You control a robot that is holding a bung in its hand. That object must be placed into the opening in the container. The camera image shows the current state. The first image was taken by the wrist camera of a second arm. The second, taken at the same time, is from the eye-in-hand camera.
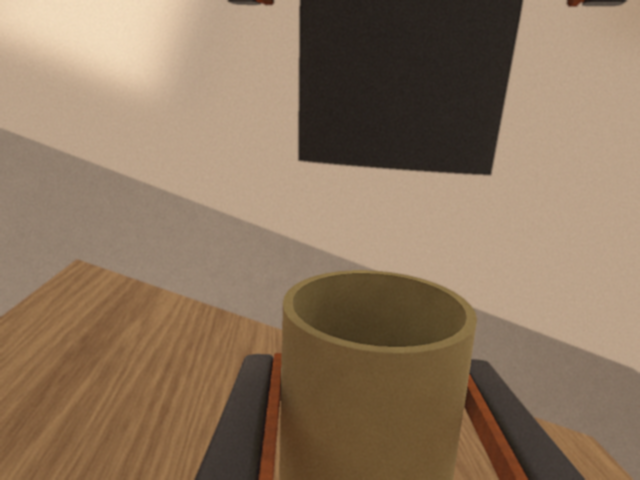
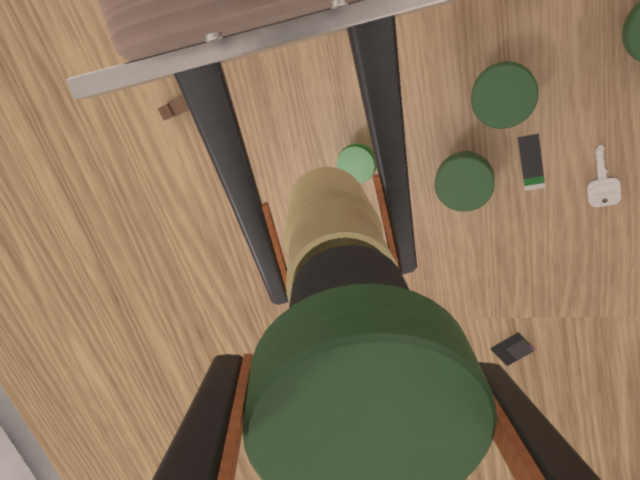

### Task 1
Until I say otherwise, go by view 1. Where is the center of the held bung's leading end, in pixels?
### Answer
(392, 168)

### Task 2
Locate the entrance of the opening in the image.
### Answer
(378, 304)

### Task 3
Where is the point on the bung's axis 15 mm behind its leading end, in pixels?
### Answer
(401, 65)

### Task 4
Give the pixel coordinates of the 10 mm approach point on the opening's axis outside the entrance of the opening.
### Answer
(382, 252)

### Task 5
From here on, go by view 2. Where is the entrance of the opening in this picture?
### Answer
(343, 286)

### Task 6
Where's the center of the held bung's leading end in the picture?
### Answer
(348, 296)

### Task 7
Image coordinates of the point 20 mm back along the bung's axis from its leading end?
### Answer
(356, 348)

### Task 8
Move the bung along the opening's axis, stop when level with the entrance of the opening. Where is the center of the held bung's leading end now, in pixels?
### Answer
(340, 260)

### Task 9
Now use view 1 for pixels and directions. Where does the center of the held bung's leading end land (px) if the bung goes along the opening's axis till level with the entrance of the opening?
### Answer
(378, 325)

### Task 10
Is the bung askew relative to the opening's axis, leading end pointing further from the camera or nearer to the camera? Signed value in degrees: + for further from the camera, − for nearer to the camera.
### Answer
-10

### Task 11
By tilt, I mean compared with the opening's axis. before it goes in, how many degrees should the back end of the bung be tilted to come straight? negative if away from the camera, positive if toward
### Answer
+10°

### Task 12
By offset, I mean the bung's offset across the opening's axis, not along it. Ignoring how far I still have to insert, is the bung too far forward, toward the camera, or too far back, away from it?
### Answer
It's too far forward.

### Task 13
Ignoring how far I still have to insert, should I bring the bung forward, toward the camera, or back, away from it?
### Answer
I should bring it back.

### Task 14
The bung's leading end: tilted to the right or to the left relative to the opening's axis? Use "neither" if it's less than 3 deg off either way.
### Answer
neither
